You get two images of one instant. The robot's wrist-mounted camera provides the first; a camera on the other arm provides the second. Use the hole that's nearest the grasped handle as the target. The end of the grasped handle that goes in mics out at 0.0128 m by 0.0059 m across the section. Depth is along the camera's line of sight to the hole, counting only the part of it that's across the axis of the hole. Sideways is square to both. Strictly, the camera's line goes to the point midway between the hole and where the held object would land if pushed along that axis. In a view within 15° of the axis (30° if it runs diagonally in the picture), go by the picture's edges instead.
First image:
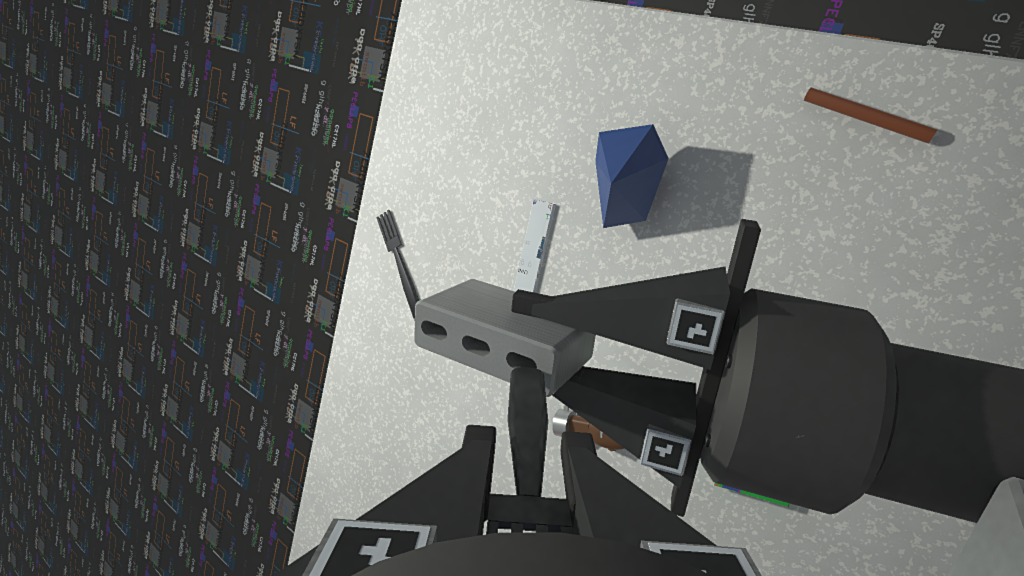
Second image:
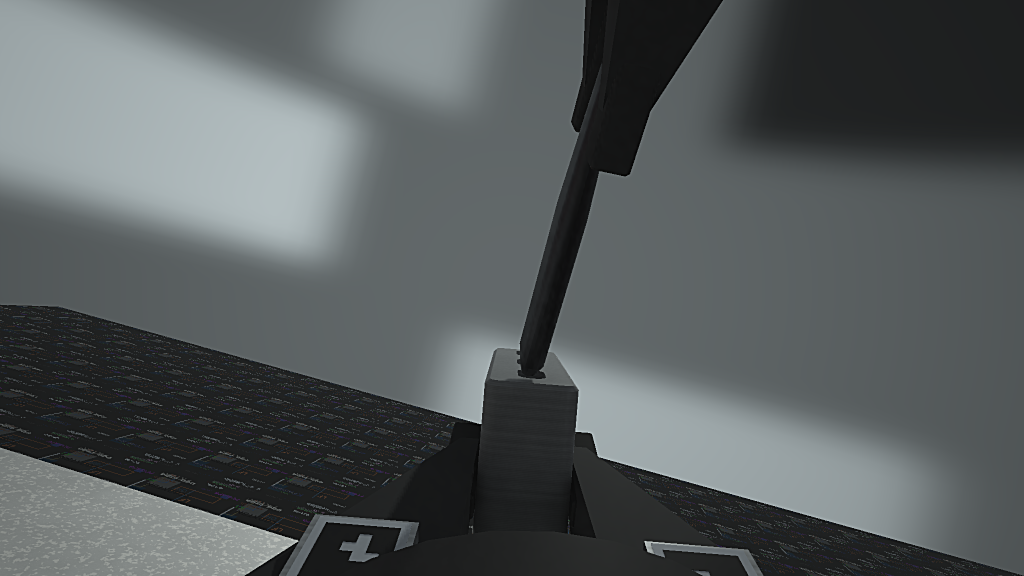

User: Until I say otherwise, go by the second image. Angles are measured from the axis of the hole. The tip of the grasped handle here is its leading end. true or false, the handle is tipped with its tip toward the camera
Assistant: false
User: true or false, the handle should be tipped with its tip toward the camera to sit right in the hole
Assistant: true
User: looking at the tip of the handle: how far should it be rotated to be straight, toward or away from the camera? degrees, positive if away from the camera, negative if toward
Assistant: -28°
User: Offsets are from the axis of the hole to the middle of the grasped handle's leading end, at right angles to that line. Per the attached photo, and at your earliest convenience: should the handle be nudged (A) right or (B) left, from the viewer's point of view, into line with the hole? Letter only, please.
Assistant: A
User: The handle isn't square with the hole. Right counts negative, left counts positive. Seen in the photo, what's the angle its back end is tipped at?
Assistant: -9°
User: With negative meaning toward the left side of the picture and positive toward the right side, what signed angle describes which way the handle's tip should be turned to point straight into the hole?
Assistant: +9°
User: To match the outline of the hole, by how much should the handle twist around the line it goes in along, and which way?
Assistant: Clockwise, 4°.
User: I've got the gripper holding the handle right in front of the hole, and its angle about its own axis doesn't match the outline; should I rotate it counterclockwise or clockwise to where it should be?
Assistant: Rotate it 4° clockwise.
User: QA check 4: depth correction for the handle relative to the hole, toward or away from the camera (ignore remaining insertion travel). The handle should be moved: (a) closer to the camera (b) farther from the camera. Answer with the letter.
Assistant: b
